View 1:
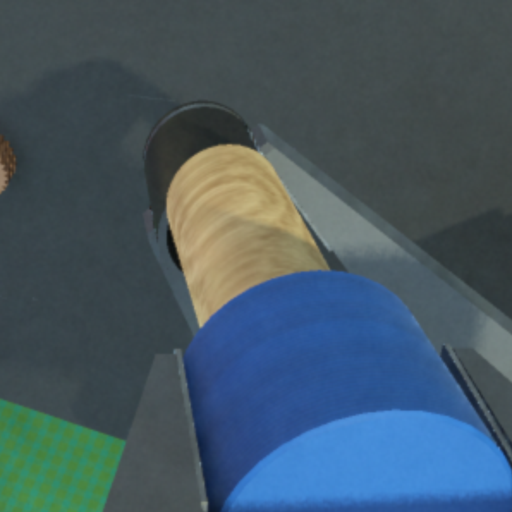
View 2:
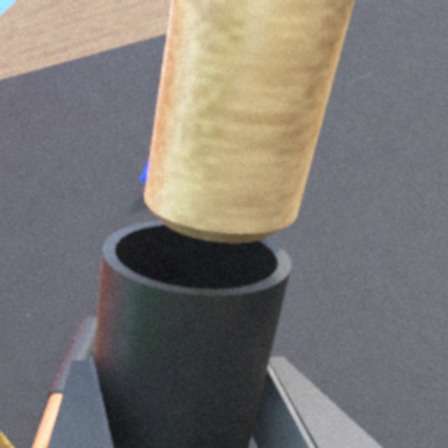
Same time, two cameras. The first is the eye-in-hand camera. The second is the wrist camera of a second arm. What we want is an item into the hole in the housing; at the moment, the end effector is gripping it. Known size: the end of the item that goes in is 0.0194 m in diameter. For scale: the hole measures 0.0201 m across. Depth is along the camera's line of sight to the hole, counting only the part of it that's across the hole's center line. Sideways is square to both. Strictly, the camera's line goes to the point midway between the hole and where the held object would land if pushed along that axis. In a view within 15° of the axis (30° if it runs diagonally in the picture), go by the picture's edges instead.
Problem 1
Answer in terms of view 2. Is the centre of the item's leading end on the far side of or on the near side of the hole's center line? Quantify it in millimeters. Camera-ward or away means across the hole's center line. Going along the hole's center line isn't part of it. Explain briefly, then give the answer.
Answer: View 2: tip at (216, 218), hole at (195, 254)
View 1: tip at (221, 196), hole at (222, 234)
Let g be the gap along the axis, d the offset away from view 2's camera, and s the offset to the right in view 2
s ≈ 1.9 mm
In view 2 it looks 4.7 mm out along the axis: 0.92 g + 0.38 d = 4.7
In view 1 it looks -6.0 mm out along the axis: 0.46 g - 0.89 d - 0.03 s = -6.0
Solving: g = 1.9 mm, d = 7.7 mm
=> 7.7 mm to the far side

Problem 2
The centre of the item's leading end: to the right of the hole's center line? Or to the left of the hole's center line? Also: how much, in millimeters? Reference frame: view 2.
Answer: 1.9 mm right

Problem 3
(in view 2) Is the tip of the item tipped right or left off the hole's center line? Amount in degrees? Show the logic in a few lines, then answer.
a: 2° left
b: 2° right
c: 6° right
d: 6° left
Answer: Tip at (216, 218)
20 mm back along its center line: (250, 51)
If it were straight, that would be at (244, 50)
The difference has a component of 5.7 px right
At about 8.92 px/mm, that's 5.7 / 8.92 = 0.6 mm
Its rear end leans asin(0.6 / 20) = 2° that way, so its tip points left
=> a

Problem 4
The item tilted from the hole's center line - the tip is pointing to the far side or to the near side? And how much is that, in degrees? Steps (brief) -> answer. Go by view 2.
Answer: If it were straight, the item would be seen about 70° from end-on
It's seen about 69° from end-on
Its rear end leans 70 - 69 = 1° to the near side, so its tip points to the far side
=> 1° to the far side
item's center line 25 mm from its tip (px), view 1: (250, 265)
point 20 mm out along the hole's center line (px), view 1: (240, 289)
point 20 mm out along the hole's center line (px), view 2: (221, 82)
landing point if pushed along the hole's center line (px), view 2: (214, 232)
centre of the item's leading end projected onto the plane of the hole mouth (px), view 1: (219, 192)
